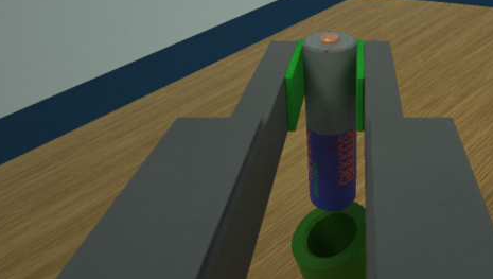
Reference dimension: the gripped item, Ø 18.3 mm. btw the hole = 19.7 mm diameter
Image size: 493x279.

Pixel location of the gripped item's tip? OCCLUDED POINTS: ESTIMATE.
[333, 194]

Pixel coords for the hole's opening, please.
[331, 231]

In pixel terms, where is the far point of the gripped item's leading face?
[327, 178]

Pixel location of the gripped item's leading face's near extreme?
[339, 211]

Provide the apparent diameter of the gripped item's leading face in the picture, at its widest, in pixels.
47

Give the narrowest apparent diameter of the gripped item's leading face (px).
34

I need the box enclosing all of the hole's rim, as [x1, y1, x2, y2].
[305, 210, 356, 254]

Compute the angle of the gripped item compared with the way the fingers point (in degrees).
90

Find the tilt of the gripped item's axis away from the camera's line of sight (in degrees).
48

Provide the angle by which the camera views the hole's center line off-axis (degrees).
46

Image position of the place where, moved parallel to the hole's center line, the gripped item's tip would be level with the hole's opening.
[338, 210]

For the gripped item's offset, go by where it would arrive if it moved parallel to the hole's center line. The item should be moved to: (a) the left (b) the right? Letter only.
a

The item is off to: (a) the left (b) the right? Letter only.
b

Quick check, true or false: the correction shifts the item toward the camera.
True

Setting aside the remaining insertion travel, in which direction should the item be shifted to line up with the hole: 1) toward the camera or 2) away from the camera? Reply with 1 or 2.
1

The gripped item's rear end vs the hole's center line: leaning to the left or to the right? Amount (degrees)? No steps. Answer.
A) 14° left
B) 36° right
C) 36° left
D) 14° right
D

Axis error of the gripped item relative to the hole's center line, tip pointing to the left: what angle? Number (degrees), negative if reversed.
14
